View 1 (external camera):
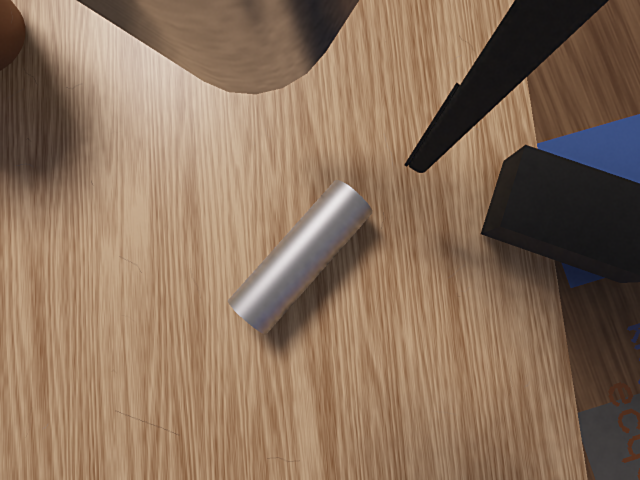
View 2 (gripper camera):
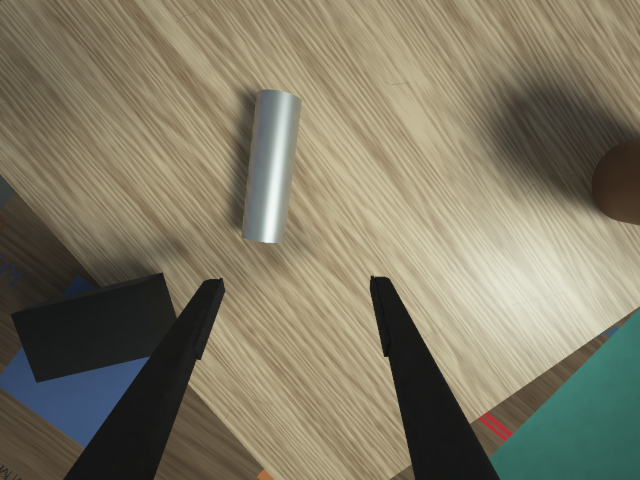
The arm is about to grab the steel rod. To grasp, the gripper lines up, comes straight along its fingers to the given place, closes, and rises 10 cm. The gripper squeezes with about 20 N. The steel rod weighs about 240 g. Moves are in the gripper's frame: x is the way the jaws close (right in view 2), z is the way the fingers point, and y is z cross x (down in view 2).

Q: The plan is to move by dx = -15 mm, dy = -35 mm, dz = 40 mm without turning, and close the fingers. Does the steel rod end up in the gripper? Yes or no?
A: No
